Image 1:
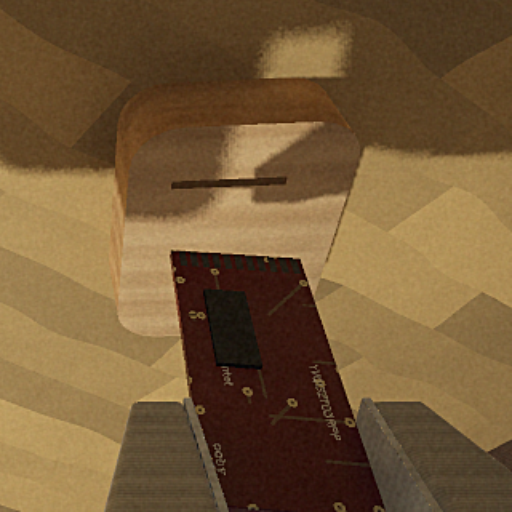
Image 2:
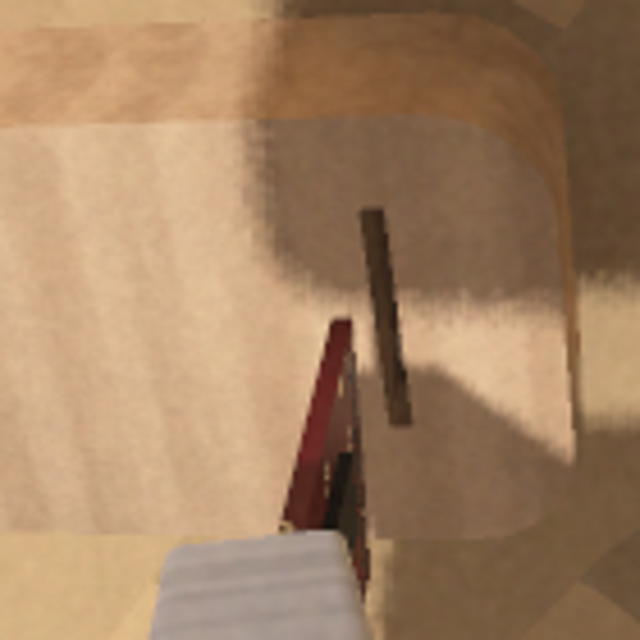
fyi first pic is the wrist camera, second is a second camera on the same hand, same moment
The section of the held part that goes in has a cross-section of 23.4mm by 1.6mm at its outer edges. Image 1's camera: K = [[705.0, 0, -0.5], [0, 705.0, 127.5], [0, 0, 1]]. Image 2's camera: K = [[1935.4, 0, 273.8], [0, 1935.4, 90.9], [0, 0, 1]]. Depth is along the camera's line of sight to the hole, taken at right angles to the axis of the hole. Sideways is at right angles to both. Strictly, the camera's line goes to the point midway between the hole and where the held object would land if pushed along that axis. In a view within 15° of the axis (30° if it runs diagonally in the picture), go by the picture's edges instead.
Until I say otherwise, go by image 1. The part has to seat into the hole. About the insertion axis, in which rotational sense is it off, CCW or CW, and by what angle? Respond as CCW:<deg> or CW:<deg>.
CW:2.7
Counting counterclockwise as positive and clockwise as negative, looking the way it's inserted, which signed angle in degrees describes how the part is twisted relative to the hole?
-2.7°
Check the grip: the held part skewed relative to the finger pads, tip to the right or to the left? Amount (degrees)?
Right, 5.2°
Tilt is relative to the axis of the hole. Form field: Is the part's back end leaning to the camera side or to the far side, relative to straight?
The back end leans 2.8° to the camera side.
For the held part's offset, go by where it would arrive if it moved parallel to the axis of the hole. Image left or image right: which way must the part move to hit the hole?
Image right
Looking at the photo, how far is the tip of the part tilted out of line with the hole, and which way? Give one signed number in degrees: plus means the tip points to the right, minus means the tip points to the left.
5.2°
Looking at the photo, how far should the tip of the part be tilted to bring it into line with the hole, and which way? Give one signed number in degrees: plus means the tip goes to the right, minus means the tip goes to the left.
-5.2°
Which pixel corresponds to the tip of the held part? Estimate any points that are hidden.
(234, 256)
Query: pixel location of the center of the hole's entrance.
(228, 183)
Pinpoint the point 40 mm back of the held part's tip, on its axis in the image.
(284, 466)
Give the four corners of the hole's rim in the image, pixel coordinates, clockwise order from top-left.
(171, 181), (287, 176), (285, 184), (170, 189)
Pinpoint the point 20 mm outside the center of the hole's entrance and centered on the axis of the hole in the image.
(258, 253)
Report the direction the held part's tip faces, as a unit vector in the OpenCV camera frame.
[0.09, -0.59, 0.80]
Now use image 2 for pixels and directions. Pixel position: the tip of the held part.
(352, 447)
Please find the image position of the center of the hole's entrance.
(387, 322)
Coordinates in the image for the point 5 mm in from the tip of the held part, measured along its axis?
(343, 488)
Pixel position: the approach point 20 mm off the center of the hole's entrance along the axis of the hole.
(358, 487)
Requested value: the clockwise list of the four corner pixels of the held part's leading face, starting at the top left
(331, 316), (353, 317), (371, 569), (350, 568)
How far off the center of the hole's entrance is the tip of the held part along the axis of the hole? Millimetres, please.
21 mm
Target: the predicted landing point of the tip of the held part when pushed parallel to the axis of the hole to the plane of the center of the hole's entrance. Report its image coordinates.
(382, 279)
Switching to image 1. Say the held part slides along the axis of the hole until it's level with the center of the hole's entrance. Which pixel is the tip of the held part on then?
(206, 183)
